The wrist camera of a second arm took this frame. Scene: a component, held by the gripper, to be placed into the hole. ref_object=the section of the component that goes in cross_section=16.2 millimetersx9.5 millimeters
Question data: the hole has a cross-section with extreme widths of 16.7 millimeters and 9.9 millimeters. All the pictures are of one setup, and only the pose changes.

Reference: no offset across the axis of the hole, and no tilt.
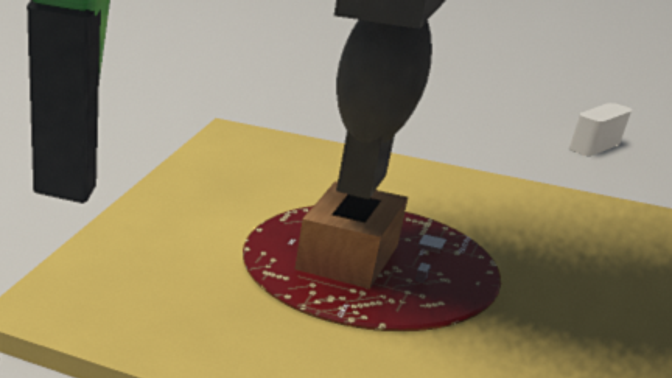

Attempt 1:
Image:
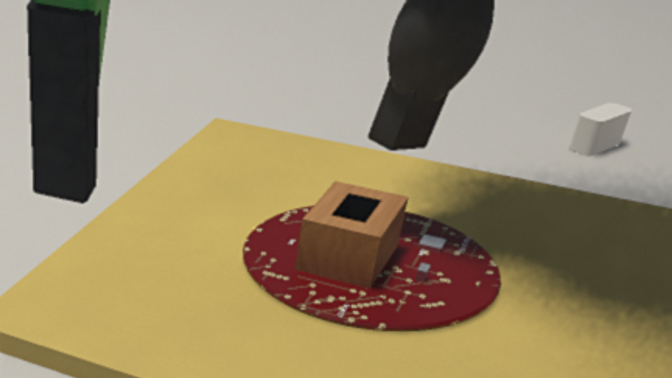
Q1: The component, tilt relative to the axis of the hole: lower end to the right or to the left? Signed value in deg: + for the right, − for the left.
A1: -10
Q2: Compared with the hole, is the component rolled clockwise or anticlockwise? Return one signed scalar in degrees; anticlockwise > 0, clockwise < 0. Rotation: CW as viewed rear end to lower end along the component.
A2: -27
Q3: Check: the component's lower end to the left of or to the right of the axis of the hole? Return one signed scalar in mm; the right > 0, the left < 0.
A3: 7.3
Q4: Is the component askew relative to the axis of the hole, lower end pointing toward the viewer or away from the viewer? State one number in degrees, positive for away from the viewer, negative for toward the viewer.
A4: -5
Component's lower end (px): (396, 143)

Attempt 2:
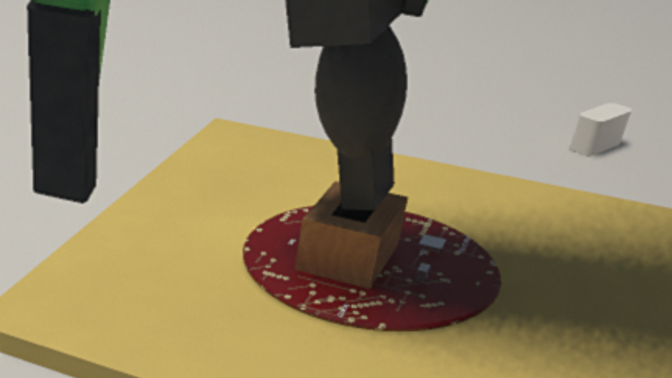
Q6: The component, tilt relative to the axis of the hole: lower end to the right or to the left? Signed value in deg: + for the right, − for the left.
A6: 14
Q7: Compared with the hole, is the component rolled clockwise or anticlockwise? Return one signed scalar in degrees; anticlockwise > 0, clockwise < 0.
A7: -4
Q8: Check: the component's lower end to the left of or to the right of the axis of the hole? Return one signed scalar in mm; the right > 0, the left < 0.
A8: 2.7
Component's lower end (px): (368, 197)

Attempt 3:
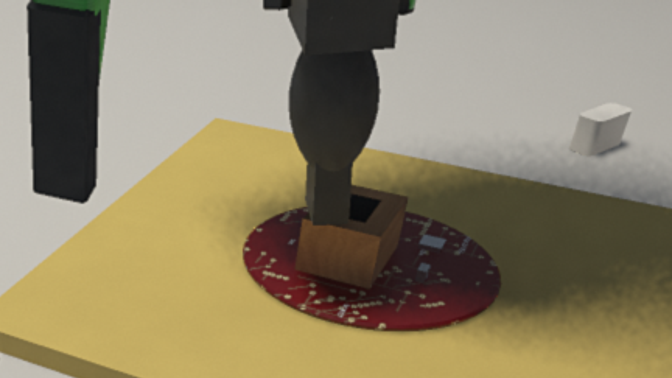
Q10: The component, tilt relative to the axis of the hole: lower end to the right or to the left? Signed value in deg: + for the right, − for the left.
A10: 6
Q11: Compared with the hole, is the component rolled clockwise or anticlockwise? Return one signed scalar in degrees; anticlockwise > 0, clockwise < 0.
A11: 26
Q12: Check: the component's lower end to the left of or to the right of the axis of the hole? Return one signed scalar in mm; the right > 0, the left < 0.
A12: -8.0
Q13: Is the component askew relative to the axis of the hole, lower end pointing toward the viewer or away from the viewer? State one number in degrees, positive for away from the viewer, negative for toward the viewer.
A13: -1
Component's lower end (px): (326, 213)

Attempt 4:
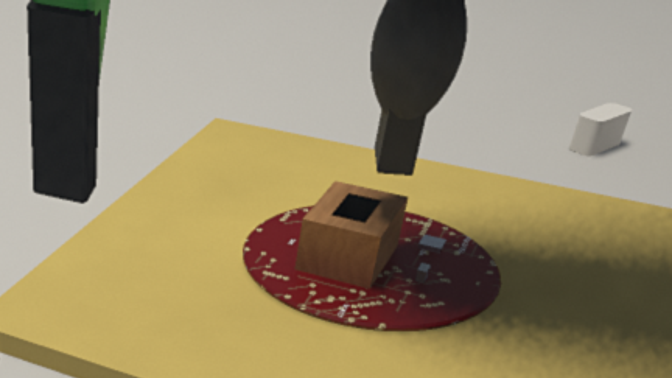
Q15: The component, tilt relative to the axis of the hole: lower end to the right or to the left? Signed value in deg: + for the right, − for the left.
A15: 0
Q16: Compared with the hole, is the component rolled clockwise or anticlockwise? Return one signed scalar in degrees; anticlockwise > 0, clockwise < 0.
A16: 19
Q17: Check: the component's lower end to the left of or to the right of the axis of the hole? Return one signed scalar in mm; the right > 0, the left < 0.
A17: 7.1
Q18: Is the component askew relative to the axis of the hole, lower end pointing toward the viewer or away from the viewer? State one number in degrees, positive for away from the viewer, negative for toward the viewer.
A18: 1
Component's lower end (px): (392, 162)

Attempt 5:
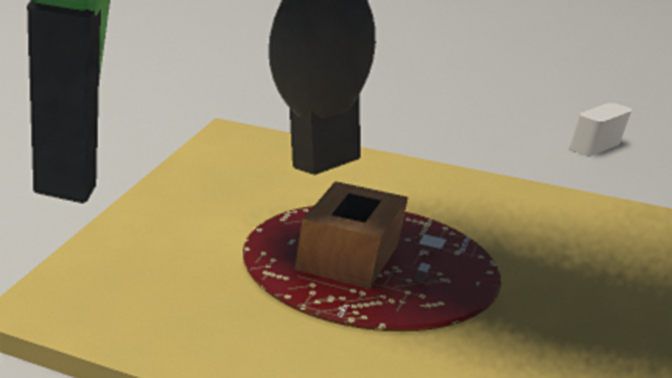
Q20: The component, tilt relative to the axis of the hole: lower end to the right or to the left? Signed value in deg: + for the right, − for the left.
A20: 11
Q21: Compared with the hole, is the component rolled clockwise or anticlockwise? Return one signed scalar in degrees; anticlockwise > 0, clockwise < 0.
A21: -33
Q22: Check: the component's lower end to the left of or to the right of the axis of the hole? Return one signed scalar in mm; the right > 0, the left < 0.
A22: -10.3
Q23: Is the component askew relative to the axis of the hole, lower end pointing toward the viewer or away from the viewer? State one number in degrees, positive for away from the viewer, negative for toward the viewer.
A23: -3
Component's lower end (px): (326, 164)

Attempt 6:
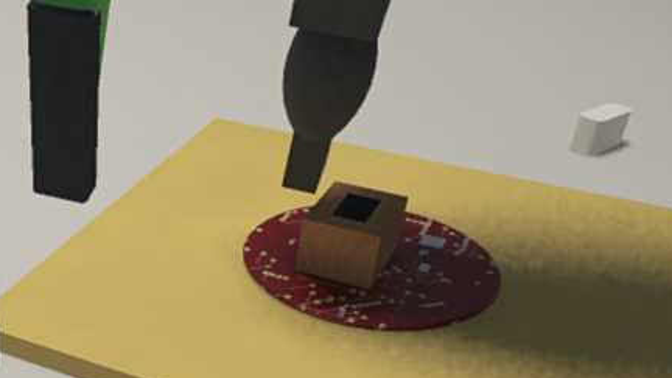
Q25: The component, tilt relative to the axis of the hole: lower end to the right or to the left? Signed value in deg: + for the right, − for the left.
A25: -4
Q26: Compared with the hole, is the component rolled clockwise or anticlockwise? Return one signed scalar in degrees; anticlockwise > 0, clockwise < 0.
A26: 10
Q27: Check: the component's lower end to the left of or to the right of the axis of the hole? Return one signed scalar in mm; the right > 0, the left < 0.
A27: -15.9
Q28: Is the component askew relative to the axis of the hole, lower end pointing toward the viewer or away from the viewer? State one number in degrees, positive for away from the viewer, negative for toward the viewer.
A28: 7
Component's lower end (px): (303, 176)

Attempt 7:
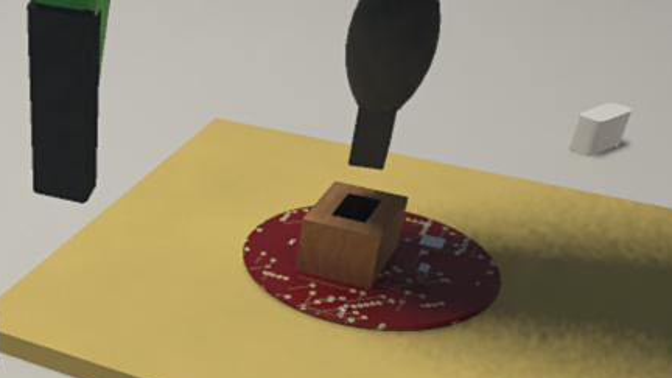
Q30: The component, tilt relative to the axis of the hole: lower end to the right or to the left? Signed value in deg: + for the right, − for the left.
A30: 0
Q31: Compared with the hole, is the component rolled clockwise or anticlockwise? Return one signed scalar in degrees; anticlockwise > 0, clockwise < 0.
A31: 10
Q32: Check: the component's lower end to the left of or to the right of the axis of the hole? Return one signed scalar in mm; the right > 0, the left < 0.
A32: 0.6
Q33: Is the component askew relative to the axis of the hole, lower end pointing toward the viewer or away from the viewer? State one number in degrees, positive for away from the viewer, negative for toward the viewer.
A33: 0
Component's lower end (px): (368, 157)
